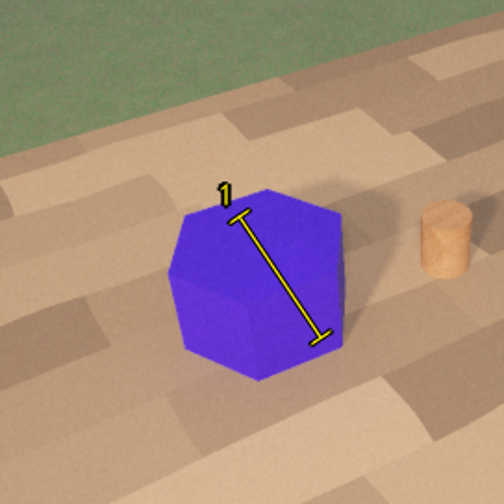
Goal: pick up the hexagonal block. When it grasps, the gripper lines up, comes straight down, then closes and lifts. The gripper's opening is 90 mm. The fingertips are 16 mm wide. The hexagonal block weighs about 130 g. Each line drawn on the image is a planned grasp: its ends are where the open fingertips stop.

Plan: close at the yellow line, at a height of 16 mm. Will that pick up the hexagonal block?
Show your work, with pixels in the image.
Open fingertips: [239, 216] and [320, 337]
Way in: clear.
The fingers overlap it by 25 mm from their tips.
Width at the pads: 64 mm
Once gripped, the pads press on it head-on.
Weight: about 130 g
Center of mass: [263, 281], 9 mm horizontally from the middle of where it's gripped
The pads can hold that.
Answer: Yes
